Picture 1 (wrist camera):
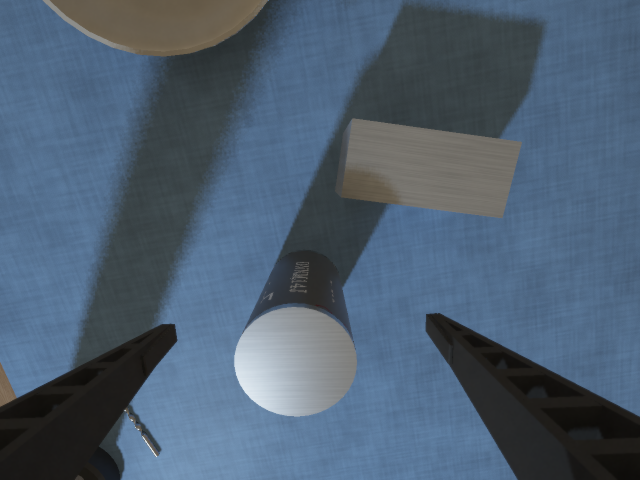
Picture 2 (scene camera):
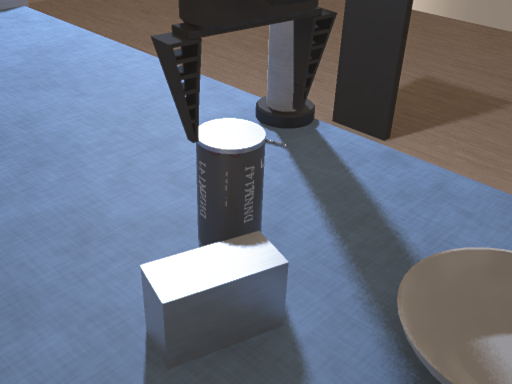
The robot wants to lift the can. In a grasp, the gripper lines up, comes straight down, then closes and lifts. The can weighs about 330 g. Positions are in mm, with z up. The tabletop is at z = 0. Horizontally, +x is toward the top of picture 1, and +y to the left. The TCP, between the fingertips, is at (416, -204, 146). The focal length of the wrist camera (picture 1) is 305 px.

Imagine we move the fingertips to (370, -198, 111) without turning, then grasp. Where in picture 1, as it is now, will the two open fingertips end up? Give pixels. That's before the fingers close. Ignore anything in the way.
(202, 374) and (389, 367)

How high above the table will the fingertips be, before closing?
111 mm

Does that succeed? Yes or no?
Yes

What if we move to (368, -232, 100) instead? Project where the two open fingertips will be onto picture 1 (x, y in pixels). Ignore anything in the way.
(263, 365) and (439, 359)

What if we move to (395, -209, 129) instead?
(207, 354) and (421, 346)

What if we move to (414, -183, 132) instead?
(147, 322) and (372, 313)

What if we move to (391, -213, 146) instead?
(203, 383) and (442, 374)

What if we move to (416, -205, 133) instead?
(192, 318) and (418, 309)

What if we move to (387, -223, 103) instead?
(246, 340) and (428, 333)

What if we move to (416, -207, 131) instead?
(197, 316) and (422, 307)

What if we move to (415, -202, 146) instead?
(173, 335) and (421, 326)
